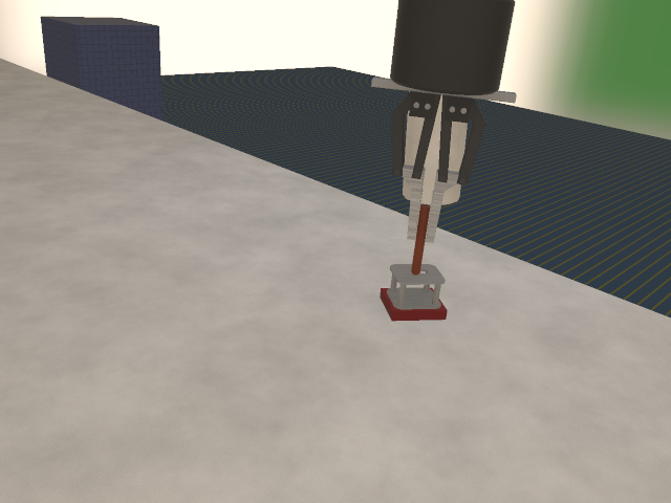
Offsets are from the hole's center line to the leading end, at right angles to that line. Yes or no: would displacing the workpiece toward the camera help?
No

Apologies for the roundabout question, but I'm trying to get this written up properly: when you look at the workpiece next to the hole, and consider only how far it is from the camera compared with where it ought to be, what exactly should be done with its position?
Move it farther from the camera

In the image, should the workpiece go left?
No

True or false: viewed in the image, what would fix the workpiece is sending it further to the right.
True
